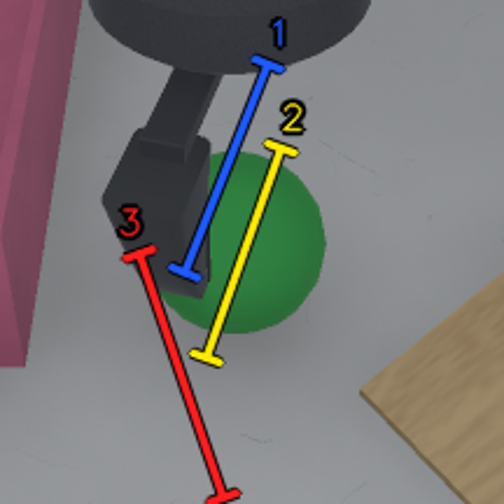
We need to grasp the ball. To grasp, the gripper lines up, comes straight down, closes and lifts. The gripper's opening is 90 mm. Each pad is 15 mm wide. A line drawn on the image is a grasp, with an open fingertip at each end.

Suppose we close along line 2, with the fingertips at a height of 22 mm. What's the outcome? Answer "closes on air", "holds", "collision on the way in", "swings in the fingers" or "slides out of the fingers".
holds
